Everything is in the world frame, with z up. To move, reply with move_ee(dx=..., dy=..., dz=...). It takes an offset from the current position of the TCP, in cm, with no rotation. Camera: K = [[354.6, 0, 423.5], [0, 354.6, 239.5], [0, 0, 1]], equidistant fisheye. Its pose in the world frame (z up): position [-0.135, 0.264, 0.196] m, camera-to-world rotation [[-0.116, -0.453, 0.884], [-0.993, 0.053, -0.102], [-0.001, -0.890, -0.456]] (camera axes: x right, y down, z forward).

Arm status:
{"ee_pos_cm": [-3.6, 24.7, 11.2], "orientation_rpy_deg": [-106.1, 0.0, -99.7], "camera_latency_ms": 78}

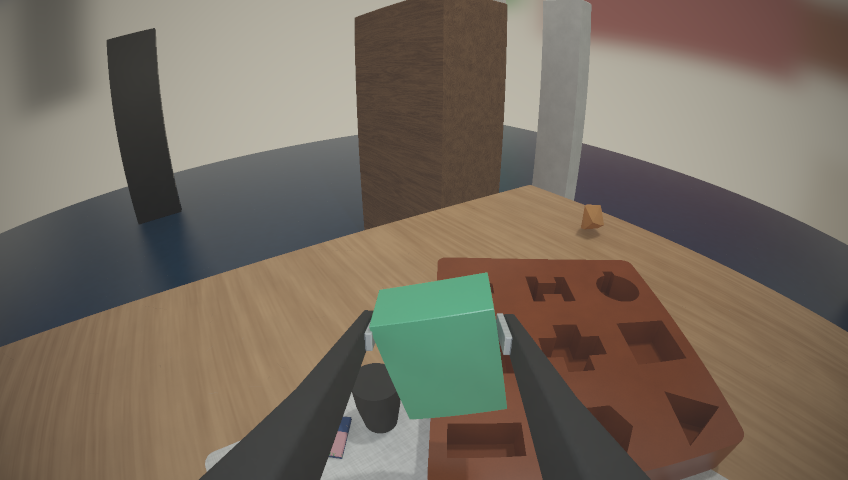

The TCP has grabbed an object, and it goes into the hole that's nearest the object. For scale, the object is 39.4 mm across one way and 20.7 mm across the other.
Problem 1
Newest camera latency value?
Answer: 78 ms
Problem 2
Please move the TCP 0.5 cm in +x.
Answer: move_ee(dx=0.5, dy=0.0, dz=0.0)
